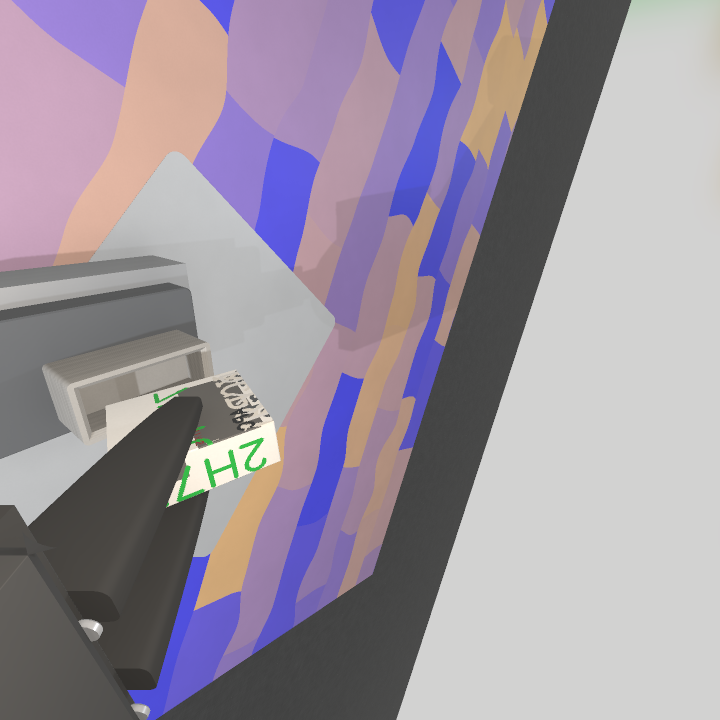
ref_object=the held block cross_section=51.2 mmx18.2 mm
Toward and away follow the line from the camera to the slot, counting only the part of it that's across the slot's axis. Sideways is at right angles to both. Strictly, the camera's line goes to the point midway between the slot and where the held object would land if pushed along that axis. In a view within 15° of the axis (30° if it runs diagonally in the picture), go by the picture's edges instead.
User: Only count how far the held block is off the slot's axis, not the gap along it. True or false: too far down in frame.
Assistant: False

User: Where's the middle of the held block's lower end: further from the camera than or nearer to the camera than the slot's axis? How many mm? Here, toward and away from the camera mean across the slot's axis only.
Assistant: further, 0.9 mm

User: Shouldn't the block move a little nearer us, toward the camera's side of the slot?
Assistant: Yes

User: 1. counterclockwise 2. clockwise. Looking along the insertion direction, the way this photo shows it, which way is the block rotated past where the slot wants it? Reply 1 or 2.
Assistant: 1

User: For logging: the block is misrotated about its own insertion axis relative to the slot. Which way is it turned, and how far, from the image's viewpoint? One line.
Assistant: counterclockwise 5 degrees

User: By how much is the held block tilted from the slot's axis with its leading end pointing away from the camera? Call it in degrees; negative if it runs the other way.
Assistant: 13

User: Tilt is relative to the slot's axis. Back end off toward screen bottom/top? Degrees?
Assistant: Toward screen bottom, 16°

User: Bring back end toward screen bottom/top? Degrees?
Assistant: Toward screen top, 16°

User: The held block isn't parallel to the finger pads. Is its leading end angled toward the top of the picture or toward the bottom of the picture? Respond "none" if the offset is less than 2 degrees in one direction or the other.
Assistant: down

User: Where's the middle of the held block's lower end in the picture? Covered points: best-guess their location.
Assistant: [180, 404]

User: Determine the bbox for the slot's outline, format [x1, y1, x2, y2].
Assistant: [80, 351, 208, 434]

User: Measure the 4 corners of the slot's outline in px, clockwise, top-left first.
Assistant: [80, 390], [202, 351], [208, 388], [93, 434]

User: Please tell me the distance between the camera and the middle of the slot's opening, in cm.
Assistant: 20.2 cm

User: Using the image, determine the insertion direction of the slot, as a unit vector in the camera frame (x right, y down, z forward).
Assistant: [-0.79, -0.27, 0.54]

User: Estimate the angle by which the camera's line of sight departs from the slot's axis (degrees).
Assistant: 33 degrees

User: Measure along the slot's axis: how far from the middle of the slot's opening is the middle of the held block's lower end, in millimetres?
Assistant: 21.3 mm

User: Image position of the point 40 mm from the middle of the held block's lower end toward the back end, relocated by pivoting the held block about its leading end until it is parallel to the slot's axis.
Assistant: [238, 439]

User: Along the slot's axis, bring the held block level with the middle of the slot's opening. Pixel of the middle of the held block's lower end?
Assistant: [155, 388]

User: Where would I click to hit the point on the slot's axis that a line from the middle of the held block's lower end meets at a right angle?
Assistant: [178, 404]
